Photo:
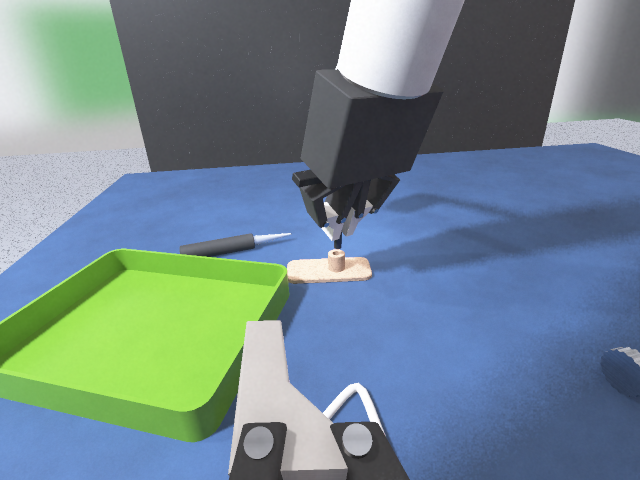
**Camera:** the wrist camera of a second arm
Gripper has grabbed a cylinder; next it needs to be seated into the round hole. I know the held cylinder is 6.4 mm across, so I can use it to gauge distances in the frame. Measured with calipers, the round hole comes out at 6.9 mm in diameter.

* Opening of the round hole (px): [336, 253]
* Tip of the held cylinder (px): [337, 247]
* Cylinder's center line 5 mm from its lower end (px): [337, 242]
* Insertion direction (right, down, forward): [0.04, 0.90, 0.44]
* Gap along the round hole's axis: 6.4 mm
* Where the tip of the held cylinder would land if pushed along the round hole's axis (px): [337, 254]
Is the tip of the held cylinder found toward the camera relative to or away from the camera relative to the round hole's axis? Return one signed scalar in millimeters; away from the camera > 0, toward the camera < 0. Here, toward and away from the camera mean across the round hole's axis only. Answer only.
-2.4
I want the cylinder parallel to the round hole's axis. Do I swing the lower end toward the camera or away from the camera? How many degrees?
Unclear from this view: probably between 27.0° toward and 8.0° away. I'd look again from closer, or from another side.
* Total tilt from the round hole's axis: 1.9°
